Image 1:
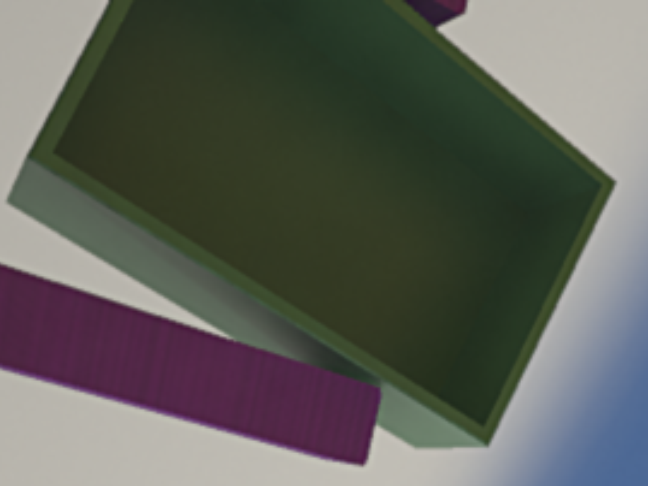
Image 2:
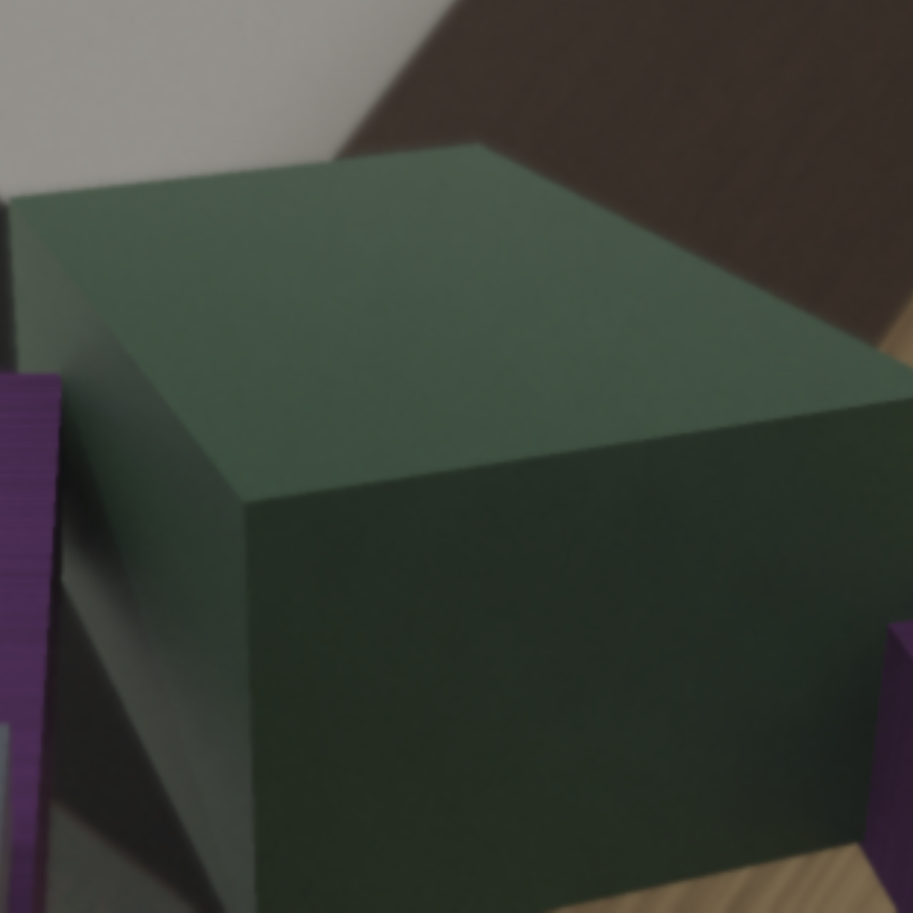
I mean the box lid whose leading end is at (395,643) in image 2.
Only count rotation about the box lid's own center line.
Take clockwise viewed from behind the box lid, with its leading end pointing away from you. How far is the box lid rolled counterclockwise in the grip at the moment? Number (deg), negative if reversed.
15

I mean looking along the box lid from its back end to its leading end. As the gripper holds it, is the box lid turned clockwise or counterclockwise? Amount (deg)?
counterclockwise, 15°
